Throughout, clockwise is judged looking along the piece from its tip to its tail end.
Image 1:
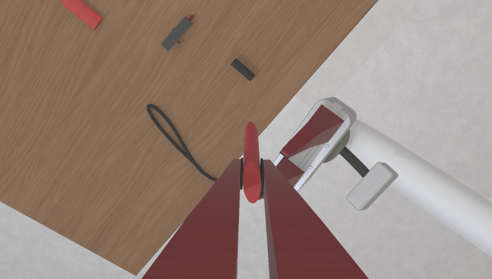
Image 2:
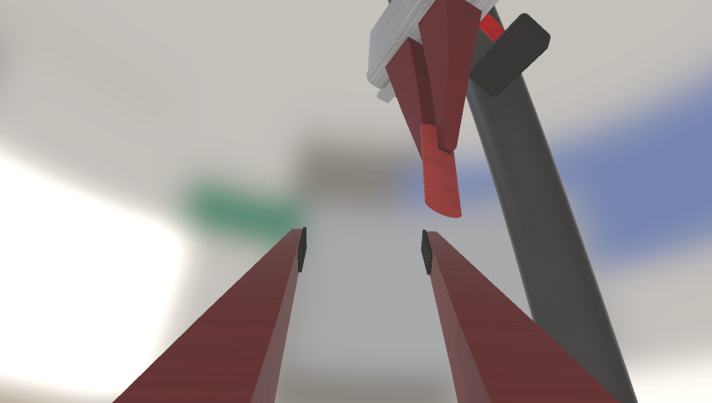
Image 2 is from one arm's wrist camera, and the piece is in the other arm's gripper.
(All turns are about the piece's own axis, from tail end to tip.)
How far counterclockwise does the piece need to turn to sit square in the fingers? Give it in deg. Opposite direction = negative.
4.3

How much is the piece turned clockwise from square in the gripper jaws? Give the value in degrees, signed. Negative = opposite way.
4.3
